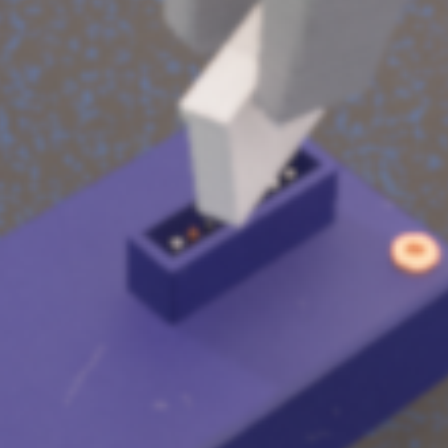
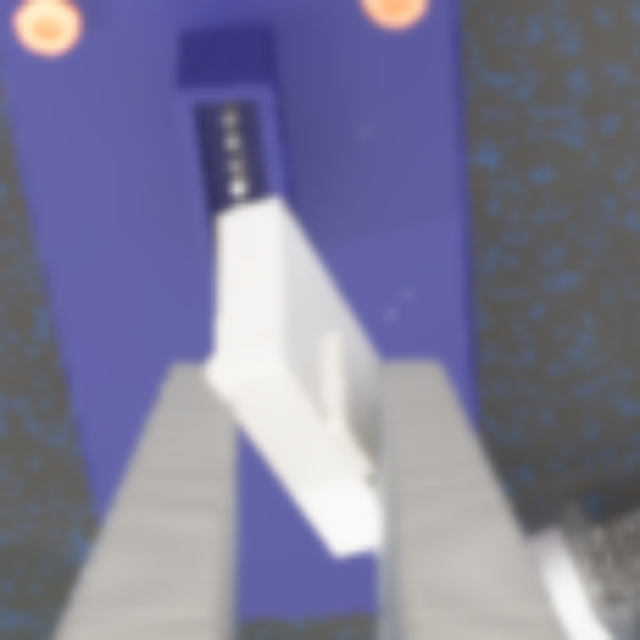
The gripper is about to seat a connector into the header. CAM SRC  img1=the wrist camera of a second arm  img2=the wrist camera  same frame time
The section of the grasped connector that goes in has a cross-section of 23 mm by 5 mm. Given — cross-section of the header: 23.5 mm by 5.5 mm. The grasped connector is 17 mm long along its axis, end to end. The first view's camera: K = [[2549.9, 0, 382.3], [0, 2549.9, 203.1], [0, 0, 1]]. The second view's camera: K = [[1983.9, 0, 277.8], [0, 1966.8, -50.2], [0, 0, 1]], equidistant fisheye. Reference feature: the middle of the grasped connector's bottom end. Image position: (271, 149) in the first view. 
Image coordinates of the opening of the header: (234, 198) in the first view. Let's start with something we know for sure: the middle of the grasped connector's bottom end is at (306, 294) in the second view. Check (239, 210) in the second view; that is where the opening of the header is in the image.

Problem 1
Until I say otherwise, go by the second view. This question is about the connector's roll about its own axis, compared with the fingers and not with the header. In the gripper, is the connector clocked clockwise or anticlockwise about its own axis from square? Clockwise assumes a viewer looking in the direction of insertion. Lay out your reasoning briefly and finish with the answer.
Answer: Across its leading end, its midline runs from (278, 302) to (335, 286)
Square in the fingers, that would run from (276, 294) to (337, 294)
So it's rolled about 23° anticlockwise
Final answer: Anticlockwise
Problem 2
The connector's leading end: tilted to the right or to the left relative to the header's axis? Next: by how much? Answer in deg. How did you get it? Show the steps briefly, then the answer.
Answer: Leading end at (306, 294)
10 mm back along its center line: (309, 388)
If it were straight, that would be at (308, 378)
The difference has a component of 1.3 px to the right
At about 12.91 px/mm, that's 1.3 / 12.91 = 0.1 mm
Its tail end leans asin(0.1 / 10) = 1° that way, so its leading end points to the left
Final answer: Left, 1 degree
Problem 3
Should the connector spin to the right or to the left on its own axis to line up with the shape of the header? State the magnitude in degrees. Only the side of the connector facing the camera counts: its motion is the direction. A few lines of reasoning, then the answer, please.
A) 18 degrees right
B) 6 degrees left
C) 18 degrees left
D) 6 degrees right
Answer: Across its leading end, its midline runs from (278, 302) to (335, 286)
Matched to the header, that would run from (276, 296) to (337, 292)
So it's rolled about 18° to the left
Final answer: A
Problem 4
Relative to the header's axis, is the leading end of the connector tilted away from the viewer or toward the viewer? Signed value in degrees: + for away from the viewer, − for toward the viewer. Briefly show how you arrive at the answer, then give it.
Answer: If it were straight, the connector would be seen about 41° from end-on
It's seen about 48° from end-on
Its tail end leans 48 - 41 = 7° away from the viewer, so its leading end points toward the viewer
Final answer: -7
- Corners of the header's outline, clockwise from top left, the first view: (140, 233), (292, 140), (324, 164), (172, 259)
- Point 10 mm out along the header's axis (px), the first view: (236, 134)
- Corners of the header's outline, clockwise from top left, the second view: (191, 103), (257, 98), (283, 309), (222, 313)
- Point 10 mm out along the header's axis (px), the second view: (237, 285)
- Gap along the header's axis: 11.7 mm
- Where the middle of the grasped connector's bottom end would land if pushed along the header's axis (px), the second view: (305, 205)
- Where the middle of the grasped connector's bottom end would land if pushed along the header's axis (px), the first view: (268, 224)
